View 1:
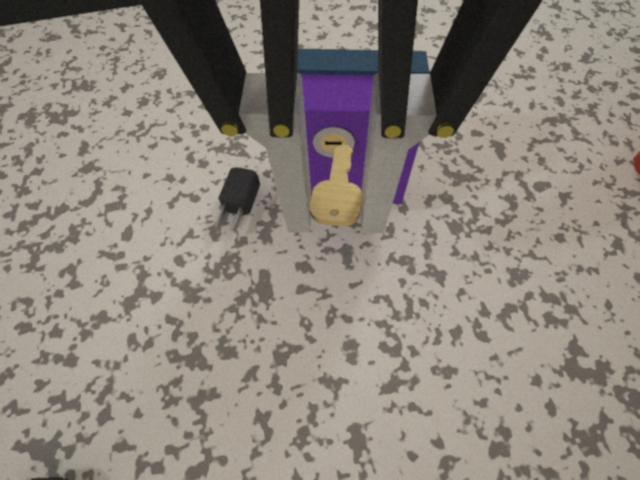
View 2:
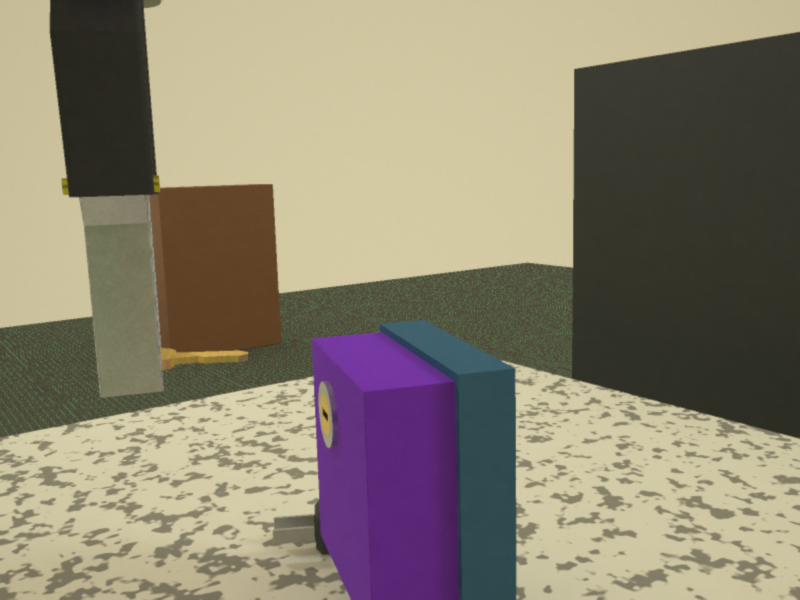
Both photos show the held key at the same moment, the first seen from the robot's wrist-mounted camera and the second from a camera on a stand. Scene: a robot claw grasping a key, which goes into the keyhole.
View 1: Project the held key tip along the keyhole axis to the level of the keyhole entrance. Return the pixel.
x=345, y=107
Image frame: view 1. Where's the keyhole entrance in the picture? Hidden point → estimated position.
x=333, y=143
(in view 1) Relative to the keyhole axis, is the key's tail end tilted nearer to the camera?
Yes
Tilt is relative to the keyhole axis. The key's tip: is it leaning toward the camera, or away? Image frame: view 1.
away
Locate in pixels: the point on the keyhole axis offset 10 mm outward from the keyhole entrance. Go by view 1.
x=333, y=156
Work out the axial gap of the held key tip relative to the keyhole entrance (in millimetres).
26.0
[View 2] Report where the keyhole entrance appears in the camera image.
x=325, y=414
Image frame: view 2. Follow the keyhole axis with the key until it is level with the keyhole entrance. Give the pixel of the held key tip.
x=325, y=348
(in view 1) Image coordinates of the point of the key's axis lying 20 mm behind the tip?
x=340, y=178
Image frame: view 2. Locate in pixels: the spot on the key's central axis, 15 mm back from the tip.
x=201, y=357
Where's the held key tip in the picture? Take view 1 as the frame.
x=345, y=146
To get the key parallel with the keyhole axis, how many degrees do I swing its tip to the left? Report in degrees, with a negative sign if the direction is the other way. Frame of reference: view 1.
7
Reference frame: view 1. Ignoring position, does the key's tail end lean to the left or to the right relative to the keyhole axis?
Left
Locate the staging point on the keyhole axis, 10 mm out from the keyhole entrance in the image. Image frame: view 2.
x=296, y=418
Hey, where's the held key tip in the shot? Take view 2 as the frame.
x=247, y=356
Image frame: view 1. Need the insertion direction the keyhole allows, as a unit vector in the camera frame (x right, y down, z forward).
[0.02, -0.88, 0.48]
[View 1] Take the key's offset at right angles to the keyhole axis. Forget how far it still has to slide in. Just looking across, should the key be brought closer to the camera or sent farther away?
farther away
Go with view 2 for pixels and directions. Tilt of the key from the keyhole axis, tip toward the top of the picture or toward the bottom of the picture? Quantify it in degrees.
4° down
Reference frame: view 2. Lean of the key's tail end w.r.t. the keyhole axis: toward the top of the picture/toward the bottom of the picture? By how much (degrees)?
4° up
